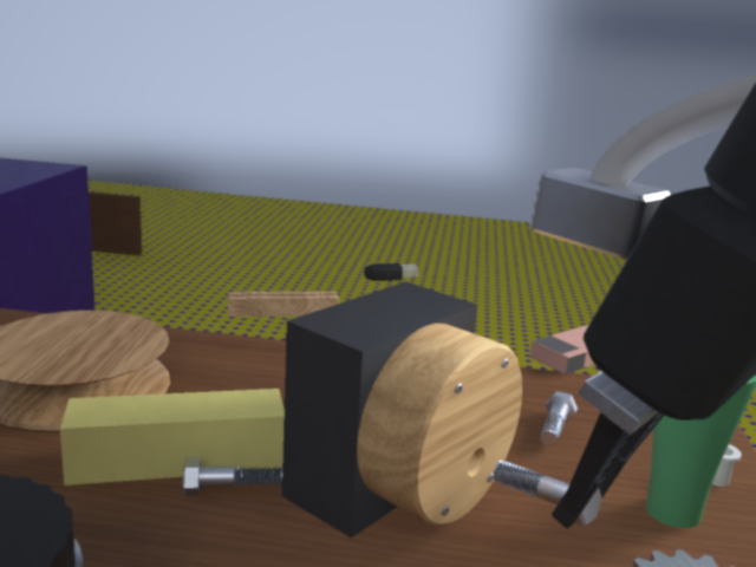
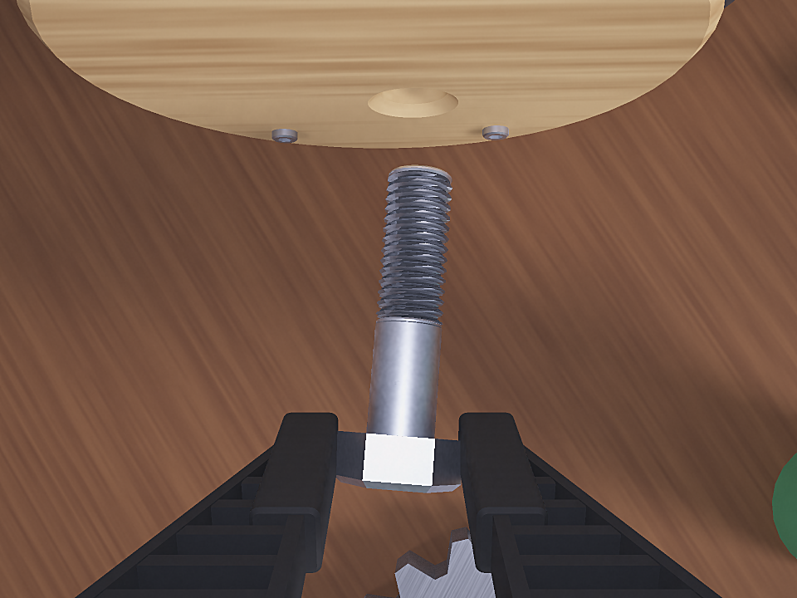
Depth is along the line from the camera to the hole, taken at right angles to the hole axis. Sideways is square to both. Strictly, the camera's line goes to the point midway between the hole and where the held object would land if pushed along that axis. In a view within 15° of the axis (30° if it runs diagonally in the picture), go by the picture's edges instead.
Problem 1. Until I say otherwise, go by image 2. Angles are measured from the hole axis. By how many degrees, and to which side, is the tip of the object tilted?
4° to the right

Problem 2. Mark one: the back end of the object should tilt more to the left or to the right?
right

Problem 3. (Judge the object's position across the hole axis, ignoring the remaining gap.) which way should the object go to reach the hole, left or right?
left

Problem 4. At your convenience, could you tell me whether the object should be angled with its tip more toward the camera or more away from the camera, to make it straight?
Toward
